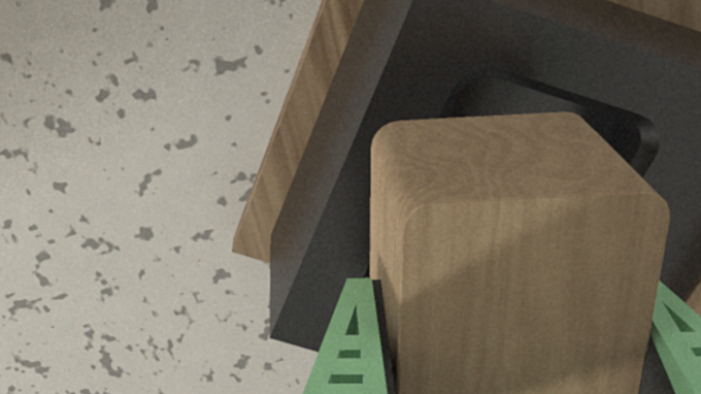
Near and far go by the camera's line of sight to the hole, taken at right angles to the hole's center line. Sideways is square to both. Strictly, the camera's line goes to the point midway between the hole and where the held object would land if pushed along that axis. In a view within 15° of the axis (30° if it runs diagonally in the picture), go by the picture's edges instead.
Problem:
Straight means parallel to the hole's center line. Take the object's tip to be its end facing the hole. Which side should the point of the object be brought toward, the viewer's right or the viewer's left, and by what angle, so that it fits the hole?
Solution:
The viewer's right, 3°
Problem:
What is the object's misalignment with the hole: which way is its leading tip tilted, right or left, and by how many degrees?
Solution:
Left, 3 degrees
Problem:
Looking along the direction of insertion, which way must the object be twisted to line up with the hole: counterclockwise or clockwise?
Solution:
clockwise
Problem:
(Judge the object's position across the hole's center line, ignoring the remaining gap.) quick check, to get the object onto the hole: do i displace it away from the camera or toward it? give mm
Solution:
away from the camera, 6.1 mm
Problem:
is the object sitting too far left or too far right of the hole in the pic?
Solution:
too far left
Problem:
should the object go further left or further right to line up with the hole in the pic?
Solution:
further right
